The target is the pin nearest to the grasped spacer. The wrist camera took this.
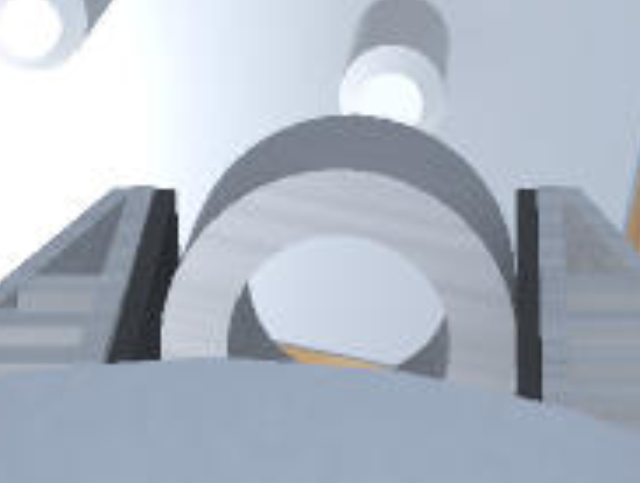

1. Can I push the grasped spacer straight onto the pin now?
Yes. It's lined up and straight, so slide it straight on.

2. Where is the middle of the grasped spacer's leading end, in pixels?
[351, 274]

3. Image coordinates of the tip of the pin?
[390, 104]

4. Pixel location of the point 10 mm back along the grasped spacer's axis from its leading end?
[339, 342]

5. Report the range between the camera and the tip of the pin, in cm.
17.3 cm

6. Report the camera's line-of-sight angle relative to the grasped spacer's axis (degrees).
23°

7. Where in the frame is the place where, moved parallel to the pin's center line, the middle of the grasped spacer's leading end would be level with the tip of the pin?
[382, 101]

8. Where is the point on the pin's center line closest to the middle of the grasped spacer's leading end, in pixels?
[361, 277]
